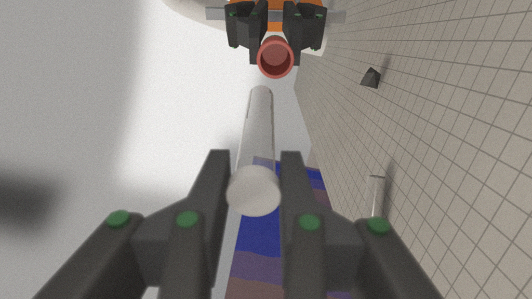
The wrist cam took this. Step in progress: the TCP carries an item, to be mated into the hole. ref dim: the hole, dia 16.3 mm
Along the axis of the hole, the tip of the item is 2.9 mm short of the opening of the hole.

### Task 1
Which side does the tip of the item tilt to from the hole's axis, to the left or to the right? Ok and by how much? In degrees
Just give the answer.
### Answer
0°
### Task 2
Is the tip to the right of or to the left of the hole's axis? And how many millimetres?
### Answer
7.8 mm left
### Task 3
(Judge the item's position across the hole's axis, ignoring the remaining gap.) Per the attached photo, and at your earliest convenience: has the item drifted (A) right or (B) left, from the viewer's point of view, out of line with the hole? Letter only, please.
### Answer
B
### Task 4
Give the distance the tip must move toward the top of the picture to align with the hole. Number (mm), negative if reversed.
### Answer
19.0
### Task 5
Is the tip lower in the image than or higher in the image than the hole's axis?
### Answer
Lower
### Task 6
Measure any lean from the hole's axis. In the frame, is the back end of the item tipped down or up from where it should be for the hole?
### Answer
down
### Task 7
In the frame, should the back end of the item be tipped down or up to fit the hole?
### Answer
up
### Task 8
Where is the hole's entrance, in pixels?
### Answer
[275, 60]
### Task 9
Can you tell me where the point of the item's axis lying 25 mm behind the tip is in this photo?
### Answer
[259, 116]
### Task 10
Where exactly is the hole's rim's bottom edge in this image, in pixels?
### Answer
[275, 75]
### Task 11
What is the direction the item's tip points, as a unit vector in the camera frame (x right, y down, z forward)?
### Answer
[0.01, -0.54, 0.84]
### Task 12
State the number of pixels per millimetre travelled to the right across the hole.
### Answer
1.9
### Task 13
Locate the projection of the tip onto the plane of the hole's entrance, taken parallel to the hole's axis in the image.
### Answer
[261, 95]
